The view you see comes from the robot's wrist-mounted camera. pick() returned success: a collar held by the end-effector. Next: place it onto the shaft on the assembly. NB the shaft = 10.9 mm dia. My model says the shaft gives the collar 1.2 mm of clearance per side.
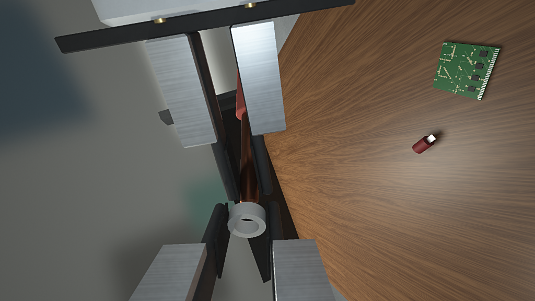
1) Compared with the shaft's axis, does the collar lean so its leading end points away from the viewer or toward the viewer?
away
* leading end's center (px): [247, 213]
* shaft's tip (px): [249, 203]
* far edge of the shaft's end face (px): [249, 205]
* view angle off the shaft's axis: 74°
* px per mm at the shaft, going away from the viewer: 0.5
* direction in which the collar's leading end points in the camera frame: [0.00, -0.59, 0.80]
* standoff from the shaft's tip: 6.3 mm
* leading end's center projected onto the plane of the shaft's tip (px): [247, 202]
